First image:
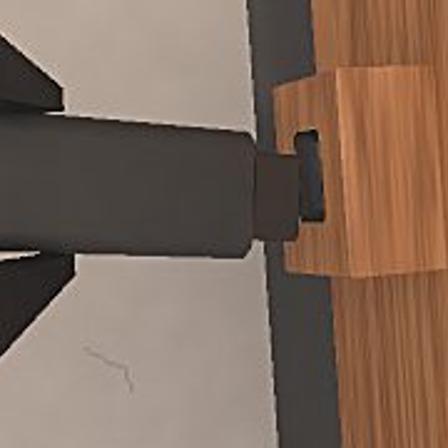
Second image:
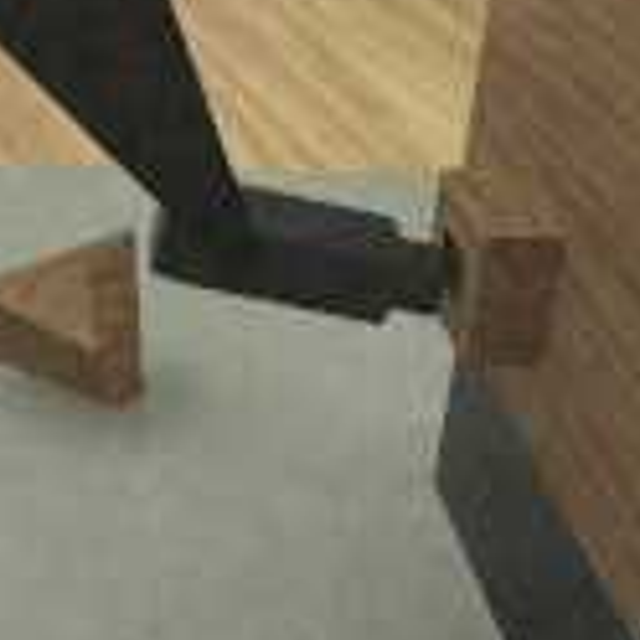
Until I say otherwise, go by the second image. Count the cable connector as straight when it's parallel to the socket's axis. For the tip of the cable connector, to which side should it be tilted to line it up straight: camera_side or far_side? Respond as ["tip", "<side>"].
["tip", "far_side"]

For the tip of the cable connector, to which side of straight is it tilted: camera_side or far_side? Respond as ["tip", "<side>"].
["tip", "camera_side"]

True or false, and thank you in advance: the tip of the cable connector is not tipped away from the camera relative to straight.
True

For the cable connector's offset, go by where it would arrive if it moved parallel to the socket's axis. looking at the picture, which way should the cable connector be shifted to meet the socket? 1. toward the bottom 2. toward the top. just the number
2

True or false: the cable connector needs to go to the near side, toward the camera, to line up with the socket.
False

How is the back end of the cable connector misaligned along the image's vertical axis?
Tilted up

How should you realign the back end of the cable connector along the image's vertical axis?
Tilt it down
